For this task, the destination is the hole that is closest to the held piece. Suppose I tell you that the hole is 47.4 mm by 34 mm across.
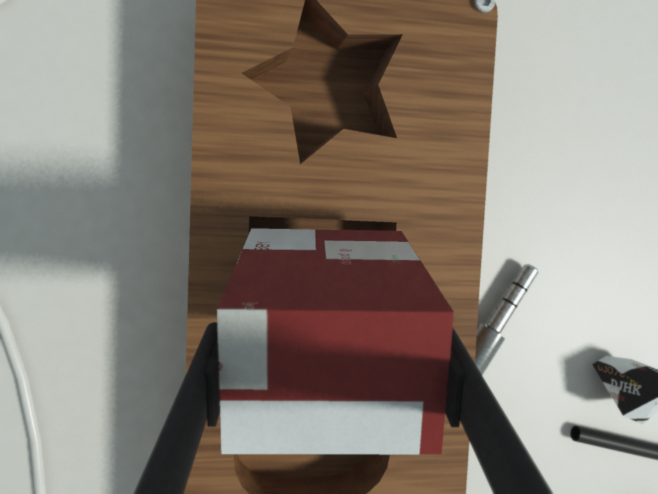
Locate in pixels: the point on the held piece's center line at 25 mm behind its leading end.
(328, 310)
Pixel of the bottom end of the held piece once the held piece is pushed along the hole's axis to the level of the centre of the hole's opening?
(319, 274)
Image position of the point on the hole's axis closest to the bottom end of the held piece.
(328, 277)
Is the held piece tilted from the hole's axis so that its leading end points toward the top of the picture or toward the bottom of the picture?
Up
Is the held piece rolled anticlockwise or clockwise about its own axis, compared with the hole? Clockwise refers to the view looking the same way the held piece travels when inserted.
Anticlockwise
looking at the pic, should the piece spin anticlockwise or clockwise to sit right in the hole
clockwise
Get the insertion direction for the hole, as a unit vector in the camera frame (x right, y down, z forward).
[-0.18, -0.08, 0.98]
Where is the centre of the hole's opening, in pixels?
(322, 272)
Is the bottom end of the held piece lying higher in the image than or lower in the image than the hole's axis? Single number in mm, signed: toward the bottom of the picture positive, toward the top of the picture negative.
0.4
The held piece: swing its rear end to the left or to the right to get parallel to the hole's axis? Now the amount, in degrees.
8 degrees right
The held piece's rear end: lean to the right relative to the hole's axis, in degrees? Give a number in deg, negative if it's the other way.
-8
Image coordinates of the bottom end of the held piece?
(325, 279)
